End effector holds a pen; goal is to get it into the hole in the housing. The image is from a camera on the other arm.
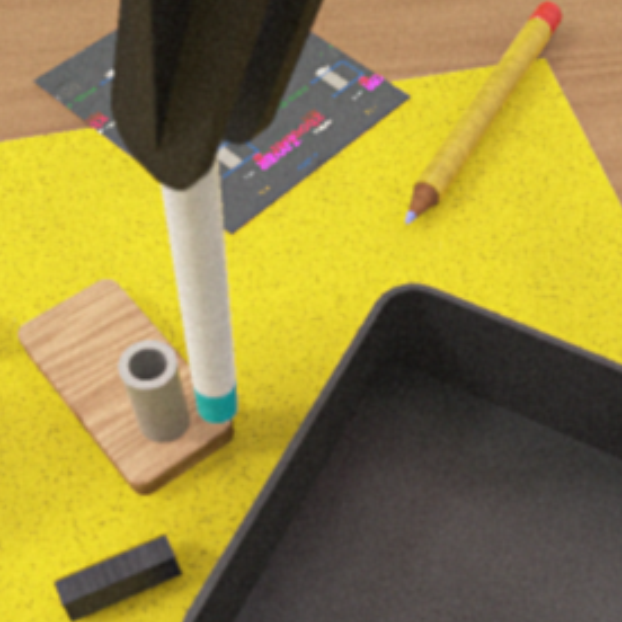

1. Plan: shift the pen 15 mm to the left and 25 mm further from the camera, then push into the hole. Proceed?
Not yet. Swing the pen's rear end 2.0° to the left, pivoting on its leading end. Then make that move, and guide it straight in.
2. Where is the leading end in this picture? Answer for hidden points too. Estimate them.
(218, 408)
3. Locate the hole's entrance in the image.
(147, 364)
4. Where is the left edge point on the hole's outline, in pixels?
(128, 368)
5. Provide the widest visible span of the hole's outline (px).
40 px
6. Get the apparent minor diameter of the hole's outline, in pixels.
33 px
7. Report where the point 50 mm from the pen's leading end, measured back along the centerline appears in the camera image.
(202, 279)
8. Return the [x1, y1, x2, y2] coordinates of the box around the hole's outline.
[127, 347, 167, 381]
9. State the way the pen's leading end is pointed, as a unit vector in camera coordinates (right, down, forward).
[-0.04, 0.48, 0.88]
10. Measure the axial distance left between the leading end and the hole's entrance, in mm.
9 mm
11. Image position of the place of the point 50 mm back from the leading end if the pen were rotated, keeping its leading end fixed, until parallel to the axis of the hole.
(195, 285)
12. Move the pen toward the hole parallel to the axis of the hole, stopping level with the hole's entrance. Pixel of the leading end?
(221, 425)
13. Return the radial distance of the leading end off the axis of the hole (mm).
29 mm
